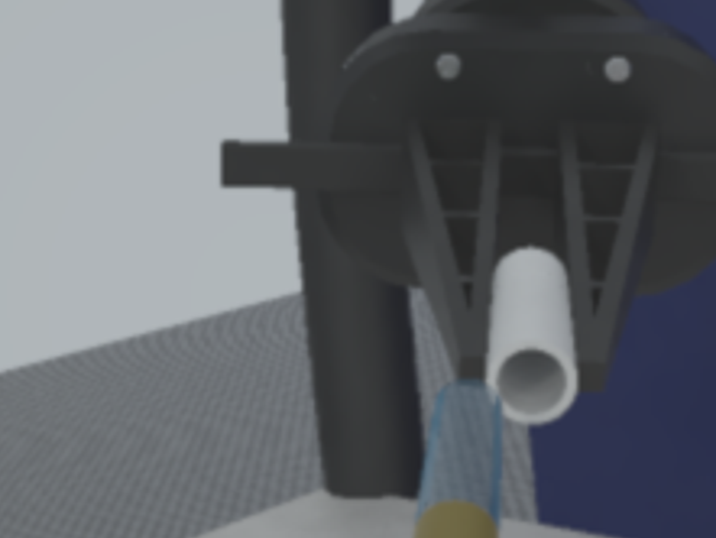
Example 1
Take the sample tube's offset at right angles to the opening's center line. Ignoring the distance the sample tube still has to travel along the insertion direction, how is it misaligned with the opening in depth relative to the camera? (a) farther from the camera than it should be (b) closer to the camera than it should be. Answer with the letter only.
b
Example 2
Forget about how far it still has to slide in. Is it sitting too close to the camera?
Yes
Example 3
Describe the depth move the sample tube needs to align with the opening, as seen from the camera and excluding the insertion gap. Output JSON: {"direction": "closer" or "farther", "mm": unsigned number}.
{"direction": "farther", "mm": 3.0}
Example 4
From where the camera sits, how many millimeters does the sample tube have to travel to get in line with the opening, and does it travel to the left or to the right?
7.5 mm, to the right
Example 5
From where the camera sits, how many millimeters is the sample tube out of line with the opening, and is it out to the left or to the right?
7.5 mm, to the left
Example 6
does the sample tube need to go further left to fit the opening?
no
